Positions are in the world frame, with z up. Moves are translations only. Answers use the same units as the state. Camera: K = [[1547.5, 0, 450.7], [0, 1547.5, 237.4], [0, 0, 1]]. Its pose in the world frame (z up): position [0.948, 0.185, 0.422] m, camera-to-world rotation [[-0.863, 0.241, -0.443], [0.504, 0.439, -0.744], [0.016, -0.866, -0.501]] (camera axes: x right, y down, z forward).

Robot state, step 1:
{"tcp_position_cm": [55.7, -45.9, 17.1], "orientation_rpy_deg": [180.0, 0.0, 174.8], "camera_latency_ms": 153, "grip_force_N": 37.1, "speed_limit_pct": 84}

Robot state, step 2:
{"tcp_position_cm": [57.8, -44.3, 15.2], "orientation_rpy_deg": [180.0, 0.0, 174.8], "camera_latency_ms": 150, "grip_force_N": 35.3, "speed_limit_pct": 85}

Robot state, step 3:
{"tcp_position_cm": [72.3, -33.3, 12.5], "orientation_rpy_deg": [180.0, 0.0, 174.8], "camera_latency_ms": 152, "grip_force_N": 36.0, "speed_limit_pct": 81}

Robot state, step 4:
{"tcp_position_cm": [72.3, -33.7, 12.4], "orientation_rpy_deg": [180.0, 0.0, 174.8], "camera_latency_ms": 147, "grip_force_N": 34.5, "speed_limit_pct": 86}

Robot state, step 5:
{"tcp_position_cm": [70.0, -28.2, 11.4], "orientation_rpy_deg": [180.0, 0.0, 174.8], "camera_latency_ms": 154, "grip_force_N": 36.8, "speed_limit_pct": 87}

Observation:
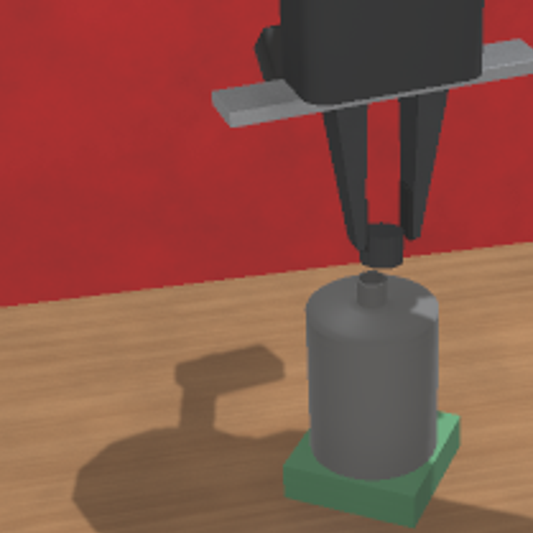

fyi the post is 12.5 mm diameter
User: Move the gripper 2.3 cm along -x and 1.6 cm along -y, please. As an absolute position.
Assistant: [67.7, -29.8, 11.4]
